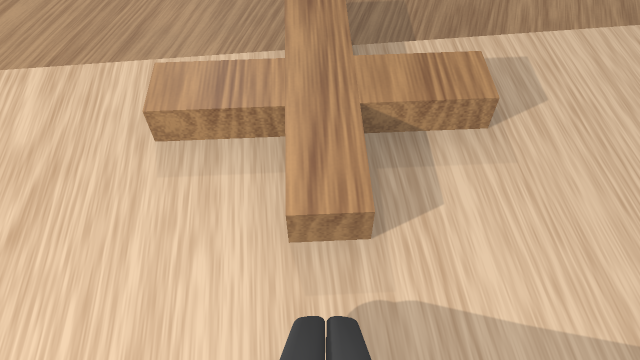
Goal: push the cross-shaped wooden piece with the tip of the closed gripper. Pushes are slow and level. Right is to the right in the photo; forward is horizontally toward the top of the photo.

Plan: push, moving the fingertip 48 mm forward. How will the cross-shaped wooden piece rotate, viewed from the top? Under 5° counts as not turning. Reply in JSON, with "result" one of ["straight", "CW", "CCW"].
{"result": "straight"}
